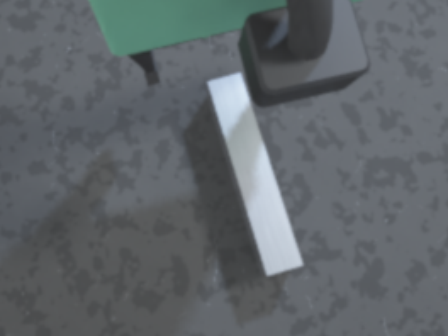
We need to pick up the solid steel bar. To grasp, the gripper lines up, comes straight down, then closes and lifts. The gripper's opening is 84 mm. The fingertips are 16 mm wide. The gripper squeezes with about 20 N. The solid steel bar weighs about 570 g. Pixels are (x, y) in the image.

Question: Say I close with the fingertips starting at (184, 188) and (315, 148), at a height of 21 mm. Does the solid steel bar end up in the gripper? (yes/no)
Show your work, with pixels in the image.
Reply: Way in: clear.
The fingers overlap it by 7 mm from their tips.
Width at the pads: 21 mm
Once gripped, the pads press on it head-on.
Weight: about 570 g
Center of mass: (250, 173), 2 mm horizontally from the middle of where it's gripped
The pads can hold that.
Answer: yes
